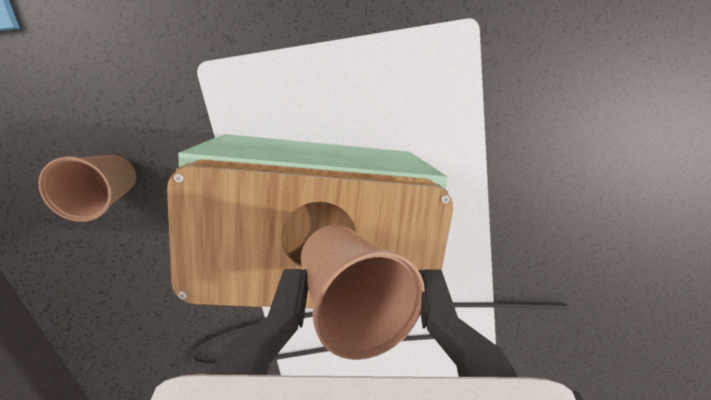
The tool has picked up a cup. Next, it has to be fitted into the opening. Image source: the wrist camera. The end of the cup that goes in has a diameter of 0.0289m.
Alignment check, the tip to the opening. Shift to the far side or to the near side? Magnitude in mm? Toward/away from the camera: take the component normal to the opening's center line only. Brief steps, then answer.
Tip at (332, 254), opening at (319, 237)
Gap along the axis ≈ 15.7 mm
Pushed straight in, it lands at (331, 241)
Its miss has a component of 4.5 px to the far side
Scale that way ≈ 1.87 px/mm
Offset = 4.5 / 1.87 = 2.4 mm
So: 2.4 mm to the near side
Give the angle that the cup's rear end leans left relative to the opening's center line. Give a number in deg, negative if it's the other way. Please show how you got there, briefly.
Tip at (332, 254)
30 mm back along its center line: (355, 285)
If it were straight, that would be at (334, 288)
The difference has a component of 21.4 px right
At about 2.62 px/mm, that's 21.4 / 2.62 = 8.2 mm
Its rear end leans asin(8.2 / 30) = 16° that way, so its tip points left
So: -16
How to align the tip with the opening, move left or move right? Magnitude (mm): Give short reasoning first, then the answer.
Tip at (332, 254), opening at (319, 237)
Gap along the axis ≈ 15.7 mm
Pushed straight in, it lands at (331, 241)
Its miss has a component of 11.9 px right
Scale that way ≈ 2.02 px/mm
Offset = 11.9 / 2.02 = 5.9 mm
So: 5.9 mm left
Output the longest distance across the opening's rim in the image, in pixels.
75
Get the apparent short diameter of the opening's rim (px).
69
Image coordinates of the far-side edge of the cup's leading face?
(332, 283)
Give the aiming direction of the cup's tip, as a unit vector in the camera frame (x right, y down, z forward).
[-0.36, -0.28, 0.89]
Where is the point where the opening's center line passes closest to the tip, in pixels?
(319, 250)
